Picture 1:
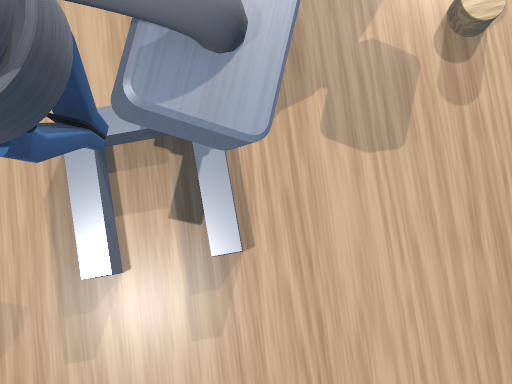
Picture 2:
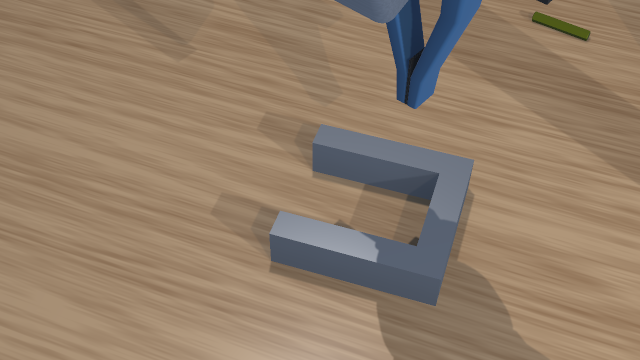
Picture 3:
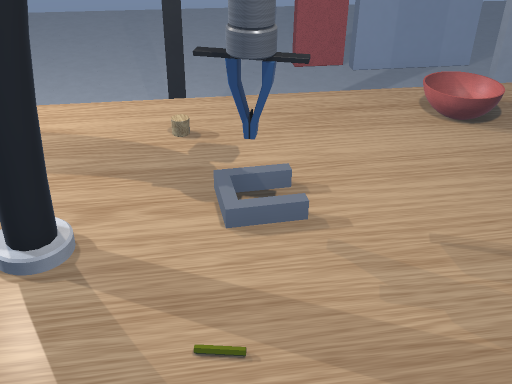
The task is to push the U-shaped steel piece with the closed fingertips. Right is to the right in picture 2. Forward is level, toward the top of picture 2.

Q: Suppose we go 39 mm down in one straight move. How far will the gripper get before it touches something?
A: All the way
